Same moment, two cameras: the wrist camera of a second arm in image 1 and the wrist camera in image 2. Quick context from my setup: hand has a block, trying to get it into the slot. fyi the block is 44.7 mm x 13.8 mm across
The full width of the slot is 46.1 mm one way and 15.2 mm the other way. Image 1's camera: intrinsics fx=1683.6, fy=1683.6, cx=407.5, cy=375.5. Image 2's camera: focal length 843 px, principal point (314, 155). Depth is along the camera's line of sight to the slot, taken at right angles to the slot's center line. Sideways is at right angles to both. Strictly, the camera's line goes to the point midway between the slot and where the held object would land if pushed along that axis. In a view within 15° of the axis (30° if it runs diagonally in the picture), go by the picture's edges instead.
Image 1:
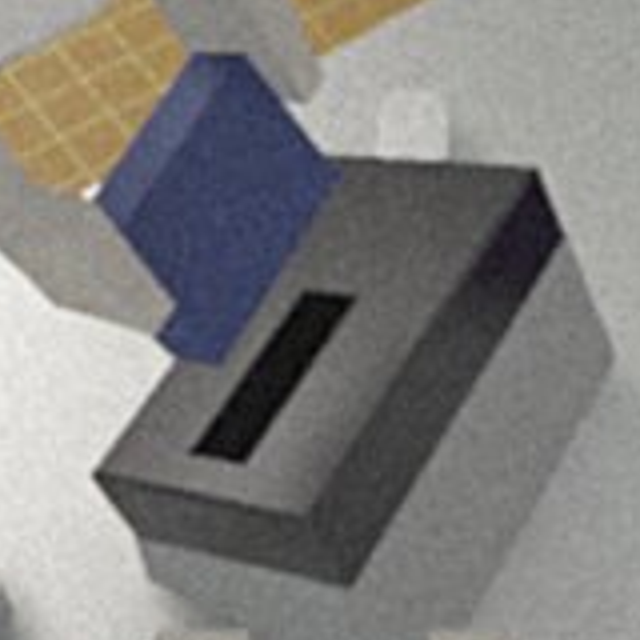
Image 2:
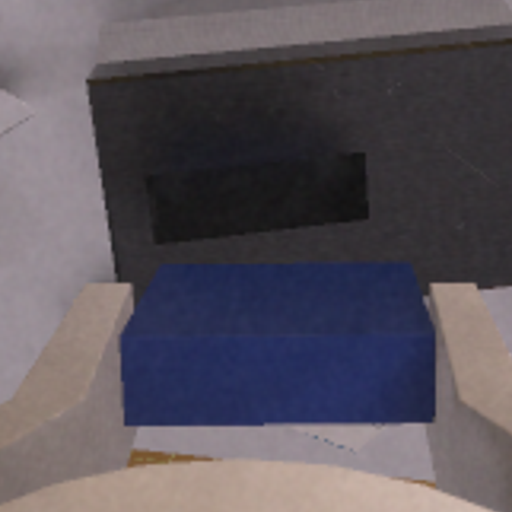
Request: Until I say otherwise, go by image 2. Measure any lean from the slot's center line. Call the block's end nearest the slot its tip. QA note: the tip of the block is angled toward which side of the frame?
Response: Right
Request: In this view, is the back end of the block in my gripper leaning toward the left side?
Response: Yes
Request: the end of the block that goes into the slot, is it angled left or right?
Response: right
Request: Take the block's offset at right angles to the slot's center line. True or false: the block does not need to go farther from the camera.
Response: True
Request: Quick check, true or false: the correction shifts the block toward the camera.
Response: True
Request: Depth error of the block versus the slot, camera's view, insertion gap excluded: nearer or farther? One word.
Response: farther
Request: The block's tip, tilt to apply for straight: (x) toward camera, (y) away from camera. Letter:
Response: x
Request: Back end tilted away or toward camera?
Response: toward
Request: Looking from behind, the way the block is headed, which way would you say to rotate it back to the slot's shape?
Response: Counterclockwise.
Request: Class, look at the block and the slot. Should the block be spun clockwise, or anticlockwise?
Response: anticlockwise
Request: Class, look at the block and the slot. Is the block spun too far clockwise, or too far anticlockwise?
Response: clockwise
